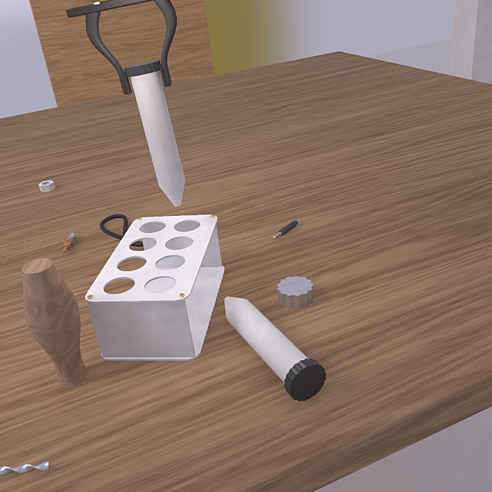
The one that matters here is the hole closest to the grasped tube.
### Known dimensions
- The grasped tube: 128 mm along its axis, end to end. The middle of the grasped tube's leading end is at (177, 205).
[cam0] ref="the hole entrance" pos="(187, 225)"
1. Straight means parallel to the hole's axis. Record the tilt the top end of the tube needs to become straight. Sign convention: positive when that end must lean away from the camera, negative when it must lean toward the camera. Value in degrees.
-6°
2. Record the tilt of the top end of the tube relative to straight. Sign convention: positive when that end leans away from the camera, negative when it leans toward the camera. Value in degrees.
6°
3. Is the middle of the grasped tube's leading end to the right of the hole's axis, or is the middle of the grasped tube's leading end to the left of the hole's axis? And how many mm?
5.4 mm left
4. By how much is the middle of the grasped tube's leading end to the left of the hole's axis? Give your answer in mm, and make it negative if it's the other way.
5.4
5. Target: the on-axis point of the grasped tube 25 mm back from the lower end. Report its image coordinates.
(171, 179)
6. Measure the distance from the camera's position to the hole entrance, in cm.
53.8 cm
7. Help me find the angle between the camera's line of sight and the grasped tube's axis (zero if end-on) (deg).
72
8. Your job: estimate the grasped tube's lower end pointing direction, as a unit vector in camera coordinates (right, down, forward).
[0.19, 0.90, 0.39]
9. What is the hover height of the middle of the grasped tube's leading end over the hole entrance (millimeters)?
22.6
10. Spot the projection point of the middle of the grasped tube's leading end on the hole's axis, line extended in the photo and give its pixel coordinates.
(183, 203)
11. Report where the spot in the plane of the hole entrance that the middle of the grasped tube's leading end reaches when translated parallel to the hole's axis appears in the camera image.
(181, 226)
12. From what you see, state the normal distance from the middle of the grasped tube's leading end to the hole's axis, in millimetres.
5.4
